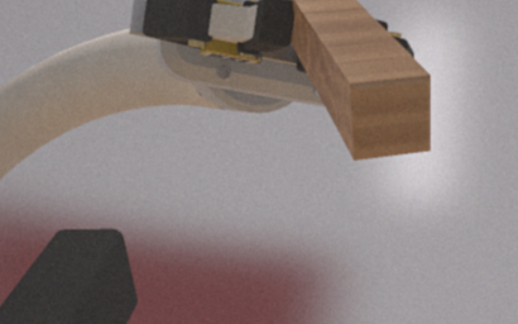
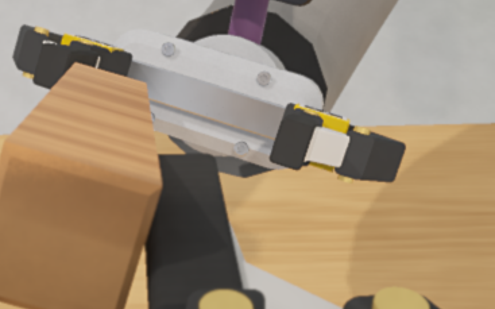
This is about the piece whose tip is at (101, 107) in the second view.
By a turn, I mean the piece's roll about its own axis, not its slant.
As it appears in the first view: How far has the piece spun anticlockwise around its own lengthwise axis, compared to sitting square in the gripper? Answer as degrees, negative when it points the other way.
17

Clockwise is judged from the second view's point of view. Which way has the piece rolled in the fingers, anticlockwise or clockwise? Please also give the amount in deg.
clockwise, 17°
